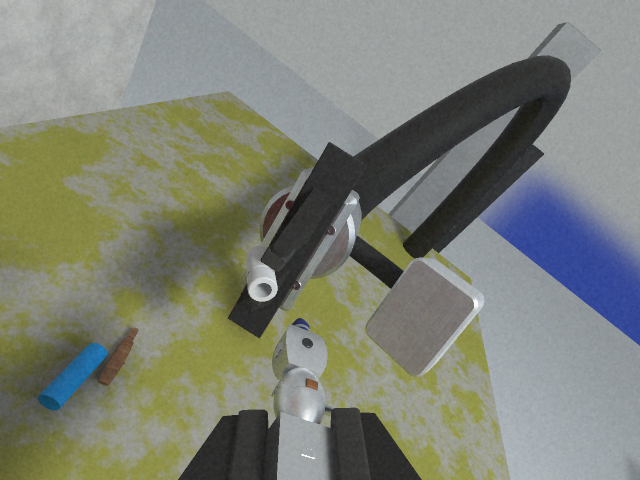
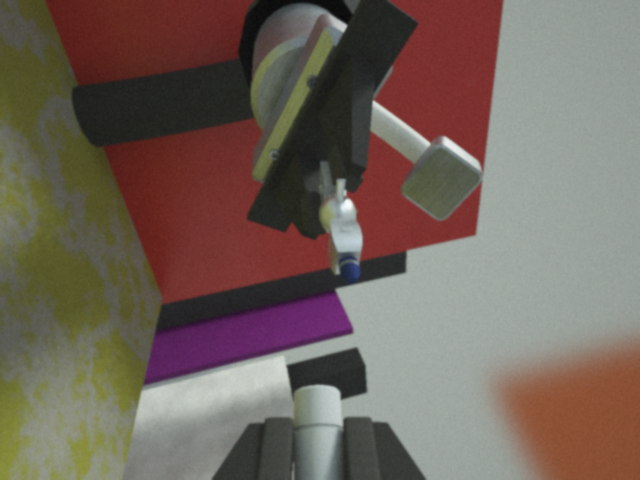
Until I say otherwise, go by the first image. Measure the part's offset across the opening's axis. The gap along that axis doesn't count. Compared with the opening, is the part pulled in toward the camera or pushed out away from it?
Pulled in
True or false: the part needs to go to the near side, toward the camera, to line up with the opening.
False
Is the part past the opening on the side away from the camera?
No
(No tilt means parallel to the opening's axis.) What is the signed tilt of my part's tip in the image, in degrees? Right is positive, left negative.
9.3°
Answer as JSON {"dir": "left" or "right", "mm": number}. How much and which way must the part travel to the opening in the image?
{"dir": "left", "mm": 10}
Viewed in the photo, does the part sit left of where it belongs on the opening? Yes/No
No
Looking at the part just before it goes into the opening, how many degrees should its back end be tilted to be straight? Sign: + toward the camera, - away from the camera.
-2.4°
